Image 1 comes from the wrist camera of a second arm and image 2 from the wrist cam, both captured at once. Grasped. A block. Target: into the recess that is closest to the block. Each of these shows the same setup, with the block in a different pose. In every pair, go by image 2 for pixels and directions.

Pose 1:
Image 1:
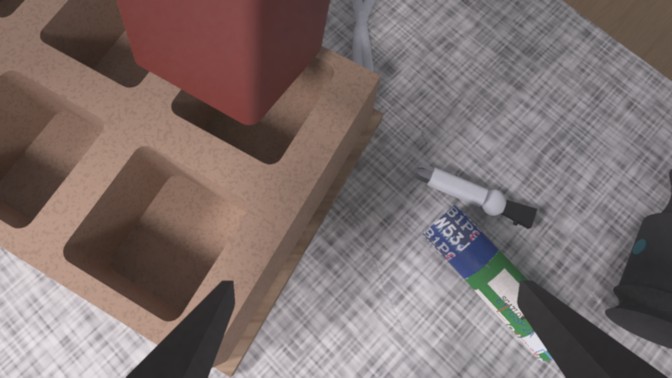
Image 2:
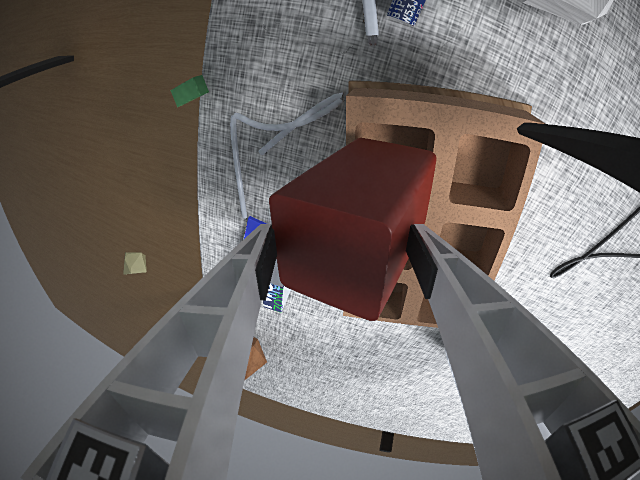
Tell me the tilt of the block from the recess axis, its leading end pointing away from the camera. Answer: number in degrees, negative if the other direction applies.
+1
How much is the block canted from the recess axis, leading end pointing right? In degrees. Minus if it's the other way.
+16
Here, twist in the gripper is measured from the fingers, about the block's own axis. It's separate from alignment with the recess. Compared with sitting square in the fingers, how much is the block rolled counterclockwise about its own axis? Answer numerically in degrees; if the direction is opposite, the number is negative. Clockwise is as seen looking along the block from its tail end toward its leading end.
+1
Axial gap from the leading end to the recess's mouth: 19.4 mm

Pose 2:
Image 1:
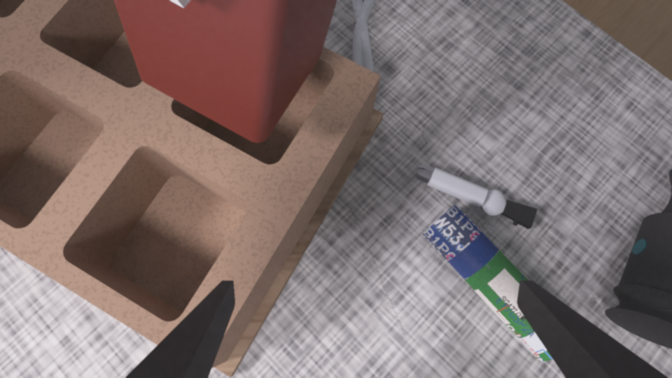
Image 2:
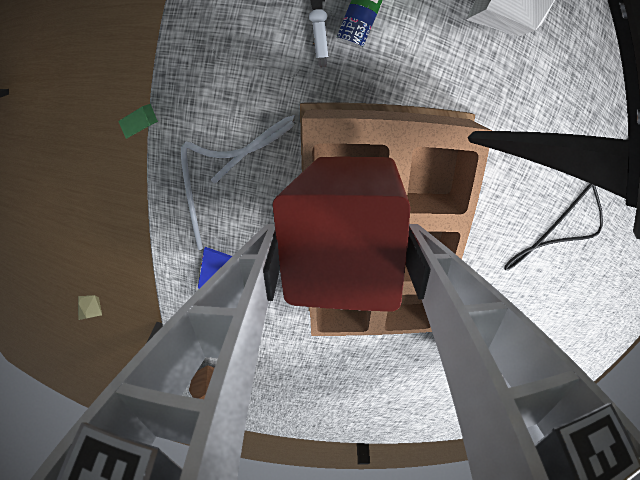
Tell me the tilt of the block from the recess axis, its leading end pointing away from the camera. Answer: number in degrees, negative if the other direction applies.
+10
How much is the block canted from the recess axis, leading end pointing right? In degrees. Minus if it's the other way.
+7
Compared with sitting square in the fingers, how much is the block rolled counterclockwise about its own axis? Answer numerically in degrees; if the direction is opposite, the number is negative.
+2
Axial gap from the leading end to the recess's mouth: 16.6 mm

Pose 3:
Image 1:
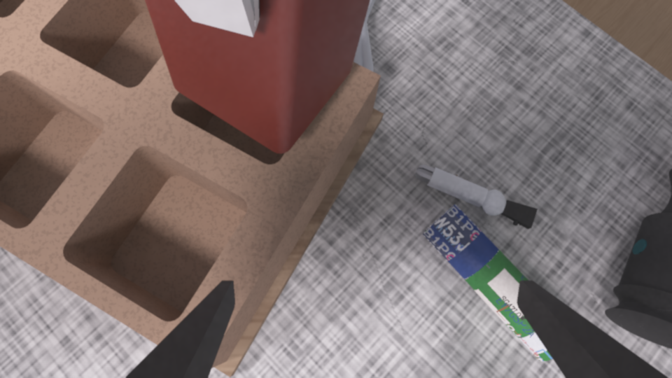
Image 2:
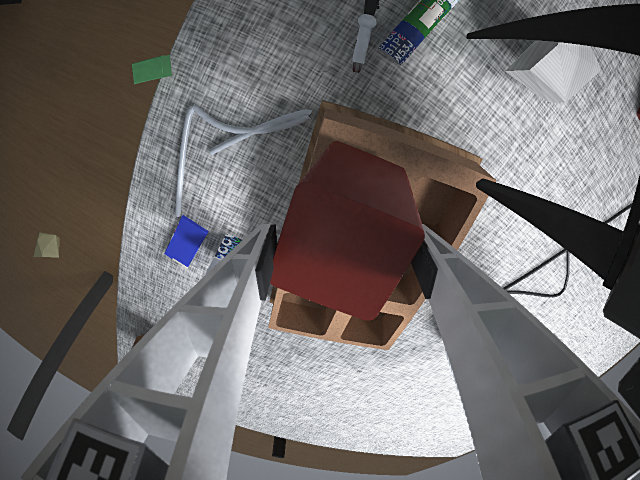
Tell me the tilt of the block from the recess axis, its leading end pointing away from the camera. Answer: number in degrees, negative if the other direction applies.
+7
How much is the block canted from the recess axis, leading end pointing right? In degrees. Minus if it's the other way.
+7
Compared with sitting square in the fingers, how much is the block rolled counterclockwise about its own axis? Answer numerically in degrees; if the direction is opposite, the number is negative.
-19
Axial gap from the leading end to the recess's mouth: 13.6 mm

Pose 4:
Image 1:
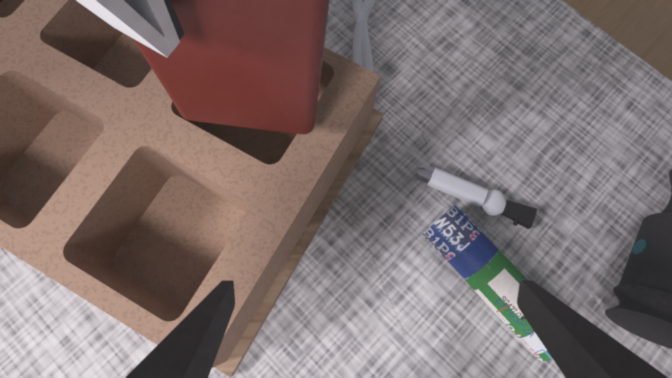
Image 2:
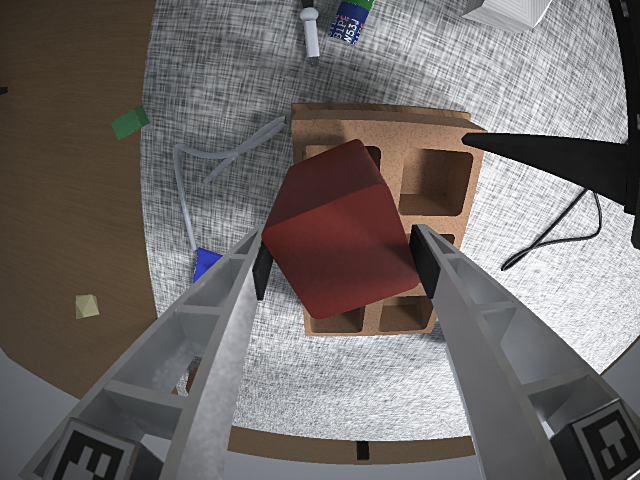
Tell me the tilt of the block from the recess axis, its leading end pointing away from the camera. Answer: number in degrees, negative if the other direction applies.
+5
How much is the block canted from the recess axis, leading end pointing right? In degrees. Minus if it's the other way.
-1
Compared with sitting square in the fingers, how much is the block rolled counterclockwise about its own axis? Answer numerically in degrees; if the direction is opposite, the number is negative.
+24
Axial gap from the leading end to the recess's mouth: 12.4 mm
